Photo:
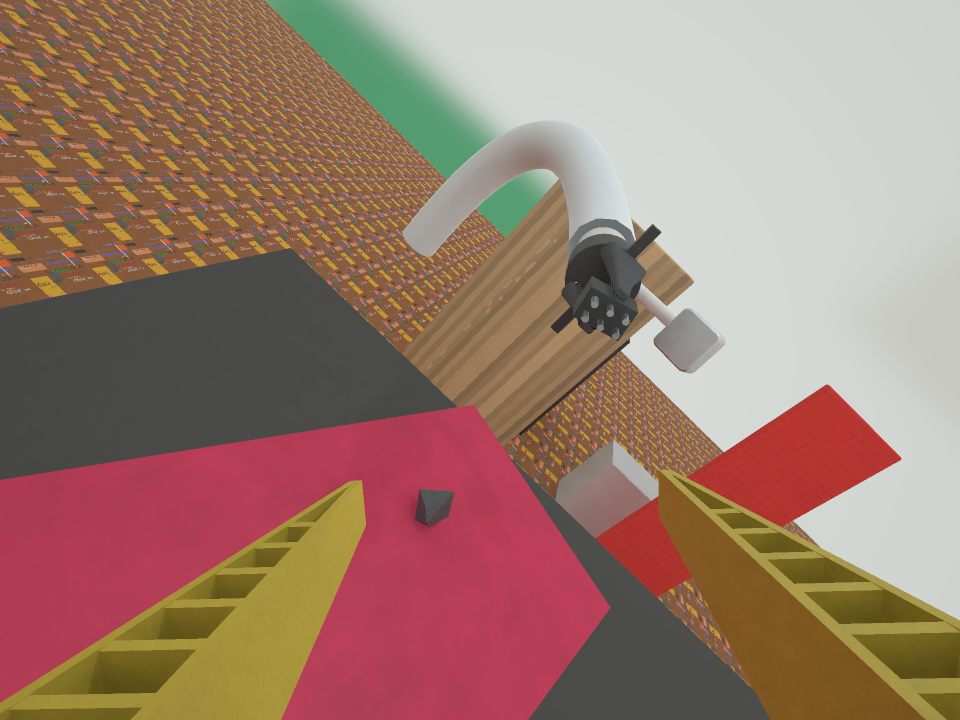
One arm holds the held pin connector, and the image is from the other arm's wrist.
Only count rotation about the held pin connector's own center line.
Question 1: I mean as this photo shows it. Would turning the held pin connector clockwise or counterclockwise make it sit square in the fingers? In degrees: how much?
12.4° clockwise

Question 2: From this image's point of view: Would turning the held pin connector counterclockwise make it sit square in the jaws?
no
